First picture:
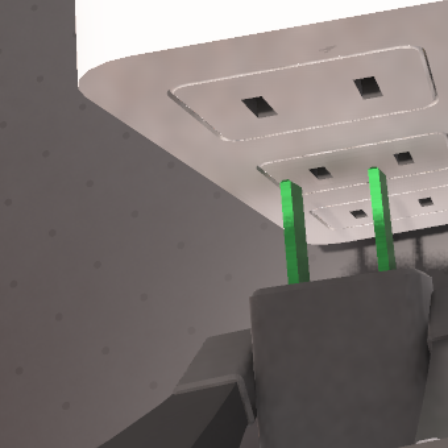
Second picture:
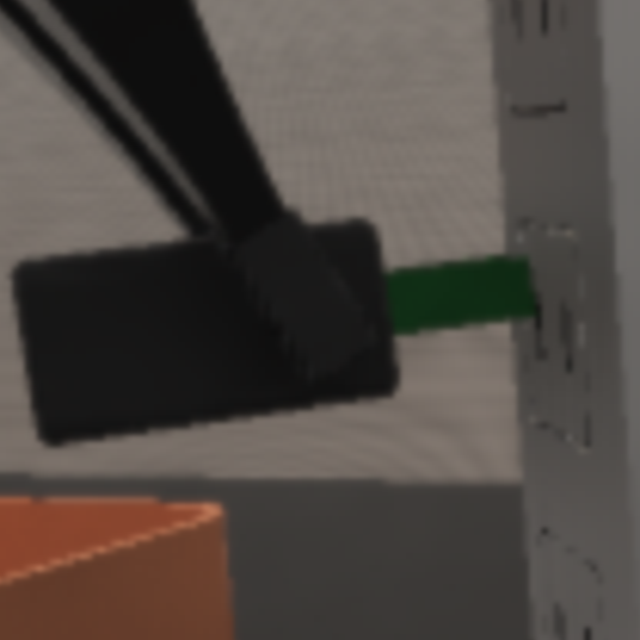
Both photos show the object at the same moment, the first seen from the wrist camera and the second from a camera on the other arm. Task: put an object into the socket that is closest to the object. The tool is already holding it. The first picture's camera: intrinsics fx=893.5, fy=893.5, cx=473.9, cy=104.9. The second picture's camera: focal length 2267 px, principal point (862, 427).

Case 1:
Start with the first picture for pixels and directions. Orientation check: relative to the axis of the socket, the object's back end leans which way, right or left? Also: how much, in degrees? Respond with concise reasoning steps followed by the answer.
Tip at (333, 176)
30 mm back along its center line: (354, 390)
If it were straight, that would be at (360, 390)
The difference has a component of 6.5 px left
At about 7.47 px/mm, that's 6.5 / 7.47 = 0.9 mm
Its back end leans asin(0.9 / 30) = 2° that way, so its tip points right
Answer: 2° left

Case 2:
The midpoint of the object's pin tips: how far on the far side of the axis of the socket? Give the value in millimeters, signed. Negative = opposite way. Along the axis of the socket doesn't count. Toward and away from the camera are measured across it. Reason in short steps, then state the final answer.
The first picture: tip at (333, 176), socket at (362, 166)
The second picture: tip at (522, 284), socket at (552, 332)
Let g be the gap along the axis, d the offset away from the first picture's camera, and s the offset to the right in the first picture
s ≈ -4.4 mm
In the first picture it looks 0.9 mm out along the axis: 0.97 g + 0.26 d = 0.9
In the second picture it looks -5.2 mm across the axis (down is positive): 0.97 d + 0.24 s = -5.2
Solving: g = 2.1 mm, d = -4.3 mm
Answer: -4.3

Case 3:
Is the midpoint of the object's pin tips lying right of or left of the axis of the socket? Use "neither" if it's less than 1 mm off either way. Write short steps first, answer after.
Tip at (333, 176), socket at (362, 166)
Gap along the axis ≈ 2.1 mm
Pushed straight in, it lands at (332, 162)
Its miss has a component of 29.9 px left
Scale that way ≈ 6.81 px/mm
Offset = 29.9 / 6.81 = 4.4 mm
Answer: left

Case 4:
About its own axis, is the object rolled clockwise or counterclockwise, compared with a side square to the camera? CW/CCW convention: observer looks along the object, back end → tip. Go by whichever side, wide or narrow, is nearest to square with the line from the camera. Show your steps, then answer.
Across its tip, its midline runs from (285, 183) to (381, 169)
Square to the camera, that would run from (284, 181) to (382, 171)
So it's rolled about 12° counterclockwise
Answer: counterclockwise

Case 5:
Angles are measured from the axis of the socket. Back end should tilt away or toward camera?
toward

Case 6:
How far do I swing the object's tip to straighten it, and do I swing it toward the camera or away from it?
4°, away from the camera
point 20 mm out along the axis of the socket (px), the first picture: (380, 298)
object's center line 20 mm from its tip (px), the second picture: (330, 310)
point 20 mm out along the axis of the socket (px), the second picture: (359, 348)
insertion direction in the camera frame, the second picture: [0.93, -0.10, 0.34]
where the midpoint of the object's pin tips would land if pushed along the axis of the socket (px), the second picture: (541, 283)
